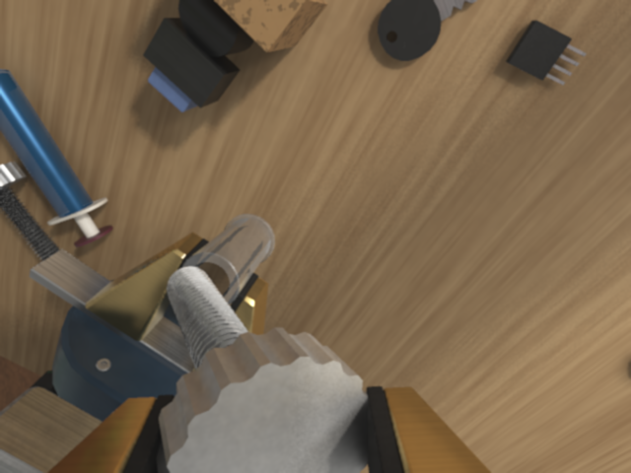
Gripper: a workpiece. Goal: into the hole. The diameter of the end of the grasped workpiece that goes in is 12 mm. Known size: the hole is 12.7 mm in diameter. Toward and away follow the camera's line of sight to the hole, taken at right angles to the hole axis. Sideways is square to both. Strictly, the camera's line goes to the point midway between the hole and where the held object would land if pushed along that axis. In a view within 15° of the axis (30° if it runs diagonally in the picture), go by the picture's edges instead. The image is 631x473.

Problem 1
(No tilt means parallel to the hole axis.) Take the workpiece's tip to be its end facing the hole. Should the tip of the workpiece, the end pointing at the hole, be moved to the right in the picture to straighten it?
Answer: Yes
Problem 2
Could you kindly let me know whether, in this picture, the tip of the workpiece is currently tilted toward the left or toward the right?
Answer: The tip is tilted toward the left.
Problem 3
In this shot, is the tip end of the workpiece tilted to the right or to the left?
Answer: It's tilted to the left.
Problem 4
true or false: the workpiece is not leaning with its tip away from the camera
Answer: false
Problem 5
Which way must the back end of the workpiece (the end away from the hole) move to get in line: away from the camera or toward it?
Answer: Away from the camera
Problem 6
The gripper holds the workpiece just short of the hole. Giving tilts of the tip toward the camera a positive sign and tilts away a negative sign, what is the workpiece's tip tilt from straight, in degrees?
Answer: -26°
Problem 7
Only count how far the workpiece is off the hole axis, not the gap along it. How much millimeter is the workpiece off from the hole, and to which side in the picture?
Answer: 3.5 mm to the left
